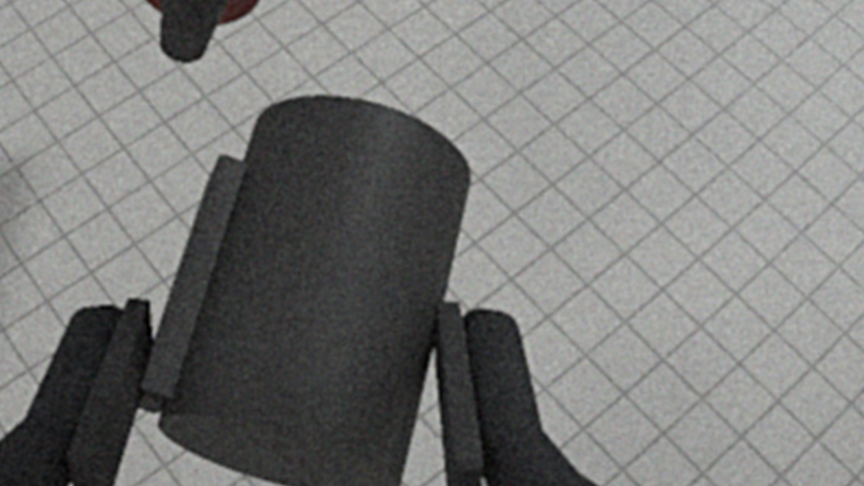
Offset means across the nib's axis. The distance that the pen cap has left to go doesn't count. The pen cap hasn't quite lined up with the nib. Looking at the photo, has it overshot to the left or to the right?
It has overshot to the right.
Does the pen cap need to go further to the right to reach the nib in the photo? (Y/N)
N
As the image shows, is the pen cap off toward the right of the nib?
Yes
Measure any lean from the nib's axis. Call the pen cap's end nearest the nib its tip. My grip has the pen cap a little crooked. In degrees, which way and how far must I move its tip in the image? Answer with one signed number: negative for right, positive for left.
8.5°
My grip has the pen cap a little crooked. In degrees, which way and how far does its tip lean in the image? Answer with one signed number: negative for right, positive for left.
-8.5°
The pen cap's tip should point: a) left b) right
a
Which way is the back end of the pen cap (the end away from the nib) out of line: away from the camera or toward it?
Away from the camera
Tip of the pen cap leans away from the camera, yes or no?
No
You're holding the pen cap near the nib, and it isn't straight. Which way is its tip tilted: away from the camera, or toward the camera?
toward
